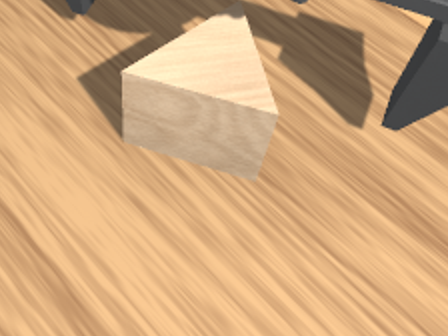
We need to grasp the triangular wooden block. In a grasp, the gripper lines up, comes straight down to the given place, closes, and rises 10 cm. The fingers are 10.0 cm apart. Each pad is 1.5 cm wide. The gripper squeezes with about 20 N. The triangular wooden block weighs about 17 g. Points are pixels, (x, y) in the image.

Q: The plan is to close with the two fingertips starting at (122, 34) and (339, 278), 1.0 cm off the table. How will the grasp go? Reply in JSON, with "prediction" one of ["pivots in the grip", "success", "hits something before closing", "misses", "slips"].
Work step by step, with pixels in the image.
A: Way in: clear.
The fingers overlap it by 2.7 cm from their tips.
Width at the pads: 3.4 cm
Once gripped, the pads press on it head-on.
Weight: about 17 g
Center of mass: (206, 98), 0.5 cm horizontally from the middle of where it's gripped
The pads can hold that.
Answer: {"prediction": "success"}
